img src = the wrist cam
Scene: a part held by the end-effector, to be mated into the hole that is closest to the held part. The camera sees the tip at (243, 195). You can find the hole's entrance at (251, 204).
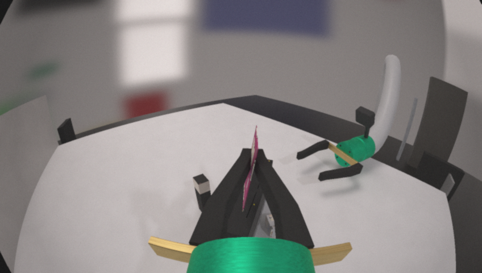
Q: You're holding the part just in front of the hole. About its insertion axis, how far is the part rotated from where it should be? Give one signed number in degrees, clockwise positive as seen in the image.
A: -15°
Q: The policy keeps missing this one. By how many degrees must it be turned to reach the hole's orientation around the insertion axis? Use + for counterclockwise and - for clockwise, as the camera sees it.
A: -15°
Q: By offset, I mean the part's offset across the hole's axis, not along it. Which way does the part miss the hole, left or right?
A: left
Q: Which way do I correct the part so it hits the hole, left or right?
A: right
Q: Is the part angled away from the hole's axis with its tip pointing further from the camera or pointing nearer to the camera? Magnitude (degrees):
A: 1° further
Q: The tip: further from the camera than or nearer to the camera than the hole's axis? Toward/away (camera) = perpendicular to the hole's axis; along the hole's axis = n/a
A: nearer
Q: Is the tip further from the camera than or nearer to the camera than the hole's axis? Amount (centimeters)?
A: 1.54 cm nearer
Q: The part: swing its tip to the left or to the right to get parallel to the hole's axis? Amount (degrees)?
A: 8° right
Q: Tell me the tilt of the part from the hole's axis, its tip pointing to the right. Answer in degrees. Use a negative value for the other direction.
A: -8
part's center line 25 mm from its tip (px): (247, 181)
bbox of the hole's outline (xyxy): [246, 192, 256, 217]
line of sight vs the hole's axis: 43°
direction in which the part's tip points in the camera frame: [-0.16, 0.88, 0.45]
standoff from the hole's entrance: 3.23 cm
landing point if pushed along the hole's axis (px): (243, 211)
